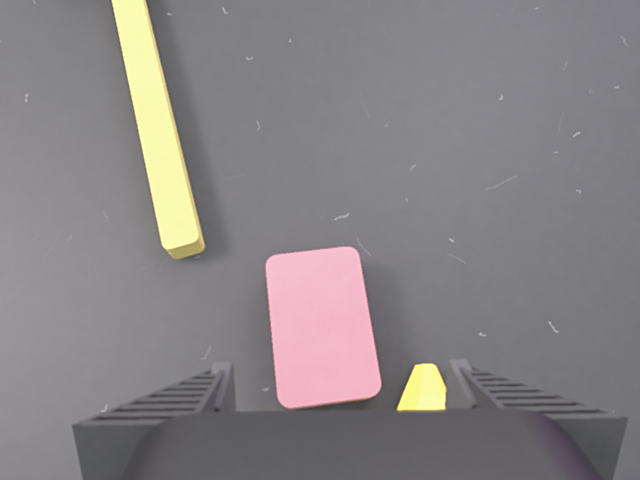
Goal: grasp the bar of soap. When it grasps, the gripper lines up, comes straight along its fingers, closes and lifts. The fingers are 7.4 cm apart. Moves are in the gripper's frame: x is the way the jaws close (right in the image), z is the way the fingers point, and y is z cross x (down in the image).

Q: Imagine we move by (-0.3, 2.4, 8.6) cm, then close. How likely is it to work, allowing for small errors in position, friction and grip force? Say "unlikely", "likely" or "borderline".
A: likely

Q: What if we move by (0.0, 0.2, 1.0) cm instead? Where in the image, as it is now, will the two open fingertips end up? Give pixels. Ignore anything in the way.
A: (239, 372) and (437, 370)

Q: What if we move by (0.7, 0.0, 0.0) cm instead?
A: (254, 385) and (465, 383)
